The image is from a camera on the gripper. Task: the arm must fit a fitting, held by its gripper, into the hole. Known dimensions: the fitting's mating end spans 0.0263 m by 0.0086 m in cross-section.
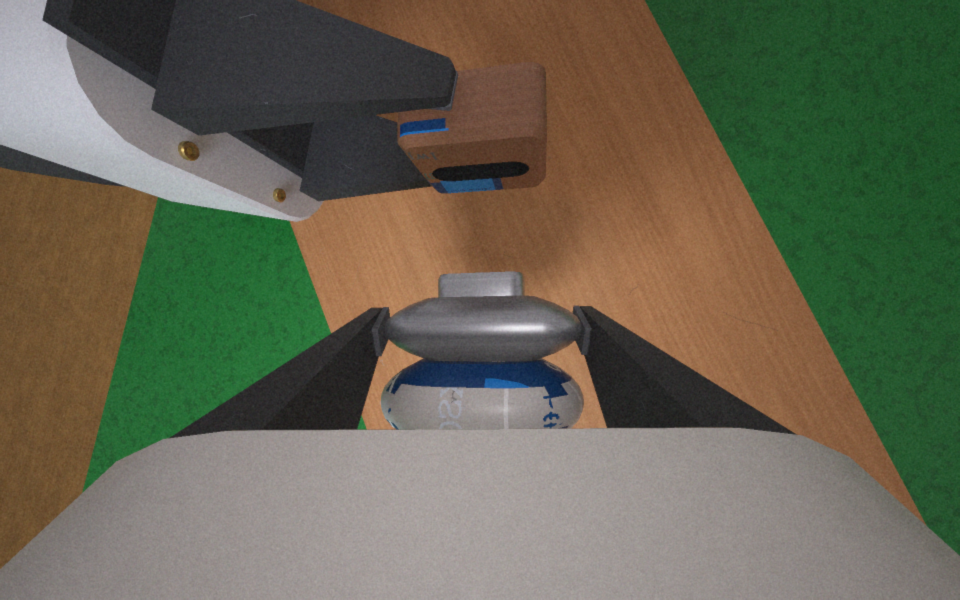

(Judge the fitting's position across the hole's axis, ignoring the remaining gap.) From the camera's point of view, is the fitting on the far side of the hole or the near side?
The far side
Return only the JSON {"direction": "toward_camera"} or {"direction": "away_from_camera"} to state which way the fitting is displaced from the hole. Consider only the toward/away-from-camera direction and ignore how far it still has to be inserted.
{"direction": "away_from_camera"}
